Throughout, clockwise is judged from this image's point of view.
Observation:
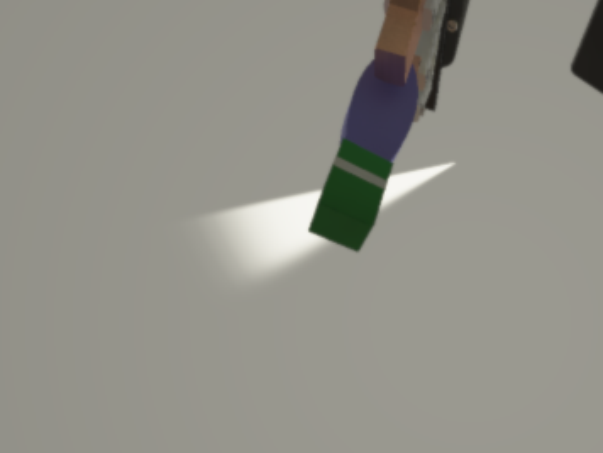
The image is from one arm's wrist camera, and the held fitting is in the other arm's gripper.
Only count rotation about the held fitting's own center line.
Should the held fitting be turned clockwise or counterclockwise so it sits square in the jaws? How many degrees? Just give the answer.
Counterclockwise, 17.8°
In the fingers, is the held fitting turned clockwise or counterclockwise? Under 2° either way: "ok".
Clockwise
